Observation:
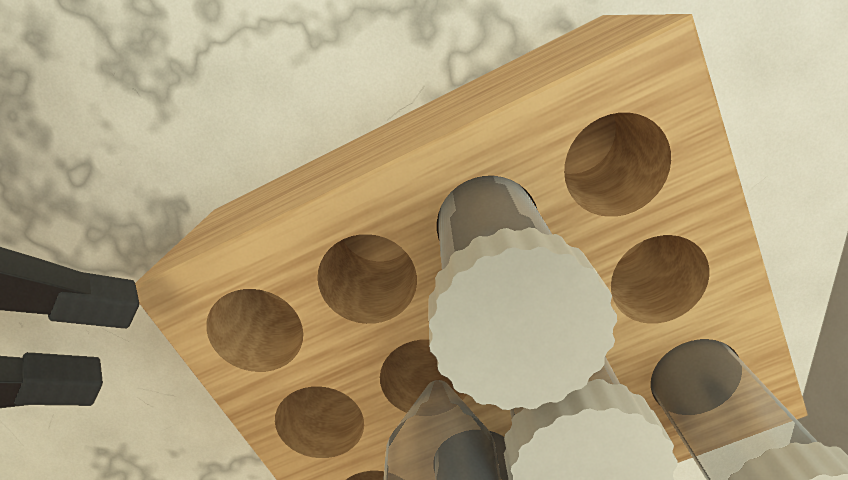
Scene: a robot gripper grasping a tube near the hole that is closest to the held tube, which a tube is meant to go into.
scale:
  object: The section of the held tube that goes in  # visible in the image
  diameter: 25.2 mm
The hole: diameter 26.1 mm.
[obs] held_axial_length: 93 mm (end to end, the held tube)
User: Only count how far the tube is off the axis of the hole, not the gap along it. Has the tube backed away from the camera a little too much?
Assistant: No
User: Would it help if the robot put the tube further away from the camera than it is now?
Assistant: Yes
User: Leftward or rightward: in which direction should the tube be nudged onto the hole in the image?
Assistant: Leftward
